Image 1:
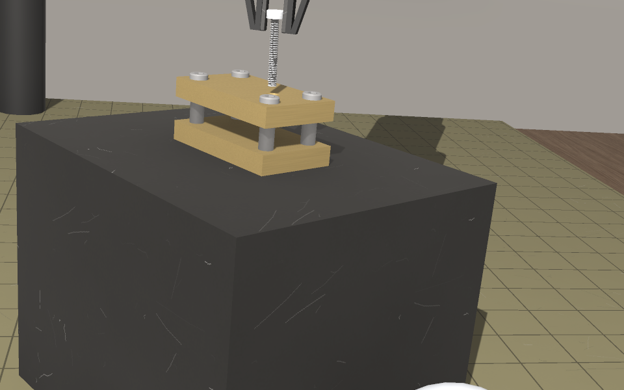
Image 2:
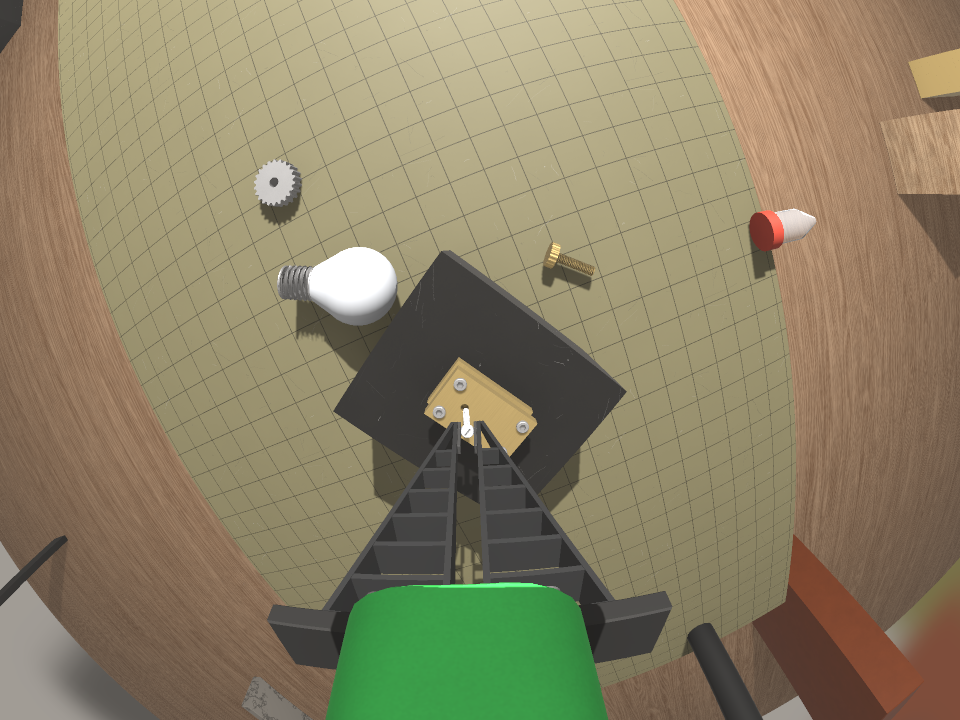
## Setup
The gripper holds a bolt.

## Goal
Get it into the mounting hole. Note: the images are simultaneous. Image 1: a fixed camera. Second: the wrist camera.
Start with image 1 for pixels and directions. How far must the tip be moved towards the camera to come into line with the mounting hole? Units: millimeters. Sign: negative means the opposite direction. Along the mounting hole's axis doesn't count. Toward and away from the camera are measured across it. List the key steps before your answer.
Image 1: tip at (272, 86), mounting hole at (273, 94)
Image 2: tip at (465, 410), mounting hole at (464, 408)
Let g be the gap along the axis, d the offset away from image 1's camera, and s the offset to the right in image 1
s ≈ -0.5 mm
In image 1 it looks 2.7 mm out along the axis: 0.98 g + 0.19 d = 2.7
In image 2 it looks 1.1 mm out along the axis: 0.37 g + 0.89 d + 0.25 s = 1.1
Solving: g = 2.7 mm, d = 0.3 mm
=> +0.3
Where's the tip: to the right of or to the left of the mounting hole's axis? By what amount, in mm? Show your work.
Tip at (272, 86), mounting hole at (273, 94)
Gap along the axis ≈ 2.7 mm
Pushed straight in, it lands at (271, 94)
Its miss has a component of 1.6 px to the left
Scale that way ≈ 3.03 px/mm
Offset = 1.6 / 3.03 = 0.5 mm
=> Left, 0.5 mm
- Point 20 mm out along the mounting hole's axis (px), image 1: (277, 33)
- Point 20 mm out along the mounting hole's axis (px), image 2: (464, 424)
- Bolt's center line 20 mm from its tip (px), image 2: (467, 428)
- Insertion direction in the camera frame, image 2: [-0.02, -0.26, 0.96]
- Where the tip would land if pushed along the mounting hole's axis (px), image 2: (465, 408)
